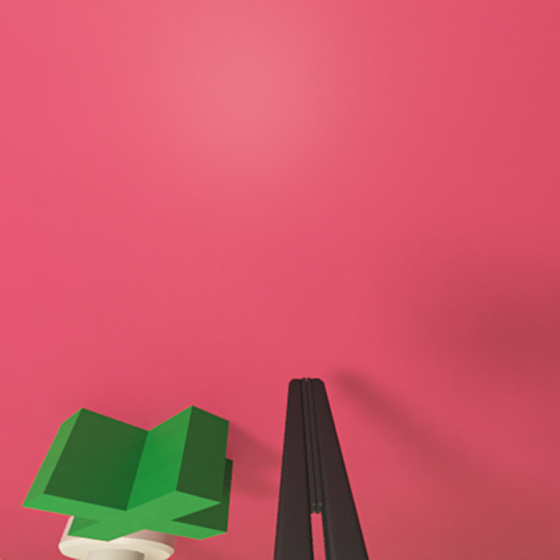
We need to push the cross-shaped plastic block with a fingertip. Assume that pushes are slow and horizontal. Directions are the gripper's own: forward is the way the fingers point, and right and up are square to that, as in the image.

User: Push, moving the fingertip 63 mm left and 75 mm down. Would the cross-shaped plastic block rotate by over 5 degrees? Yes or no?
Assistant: No
